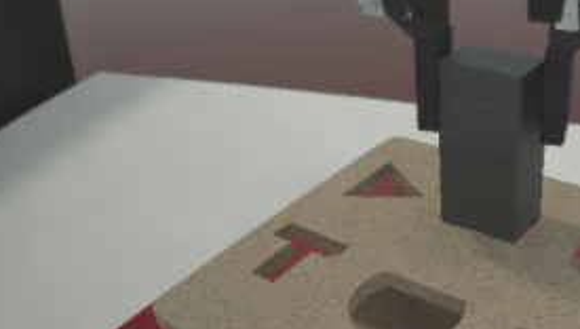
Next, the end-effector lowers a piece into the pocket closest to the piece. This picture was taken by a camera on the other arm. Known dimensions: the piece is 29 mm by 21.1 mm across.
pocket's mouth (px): (491, 218)
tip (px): (491, 217)
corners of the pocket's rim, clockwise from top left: (439, 221), (470, 193), (542, 214), (515, 246)
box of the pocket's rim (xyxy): [439, 193, 542, 246]

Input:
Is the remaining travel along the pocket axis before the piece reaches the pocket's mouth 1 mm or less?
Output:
yes
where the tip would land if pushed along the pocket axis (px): (491, 218)
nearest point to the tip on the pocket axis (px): (491, 217)
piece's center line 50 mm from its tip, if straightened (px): (494, 86)

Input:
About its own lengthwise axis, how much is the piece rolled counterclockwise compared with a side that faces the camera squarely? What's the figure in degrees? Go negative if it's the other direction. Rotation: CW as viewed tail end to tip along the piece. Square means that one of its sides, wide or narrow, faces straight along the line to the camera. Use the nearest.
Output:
-28

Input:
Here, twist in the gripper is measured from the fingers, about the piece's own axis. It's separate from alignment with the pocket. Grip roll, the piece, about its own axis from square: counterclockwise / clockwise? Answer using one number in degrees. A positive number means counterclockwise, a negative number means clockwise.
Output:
-16

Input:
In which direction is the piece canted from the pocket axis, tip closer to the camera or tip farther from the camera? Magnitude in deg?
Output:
0°
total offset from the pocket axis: 0.1 mm
